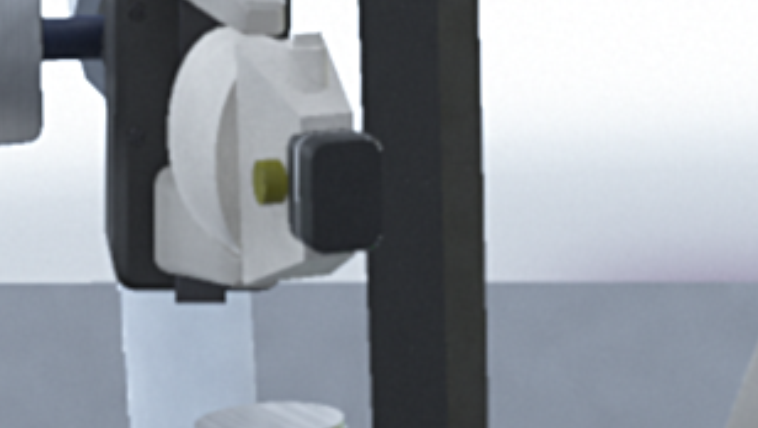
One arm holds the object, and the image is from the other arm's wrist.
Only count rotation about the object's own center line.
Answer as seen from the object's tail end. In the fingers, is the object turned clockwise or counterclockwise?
Clockwise

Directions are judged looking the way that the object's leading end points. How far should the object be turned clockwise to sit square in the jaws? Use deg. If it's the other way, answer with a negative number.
-3
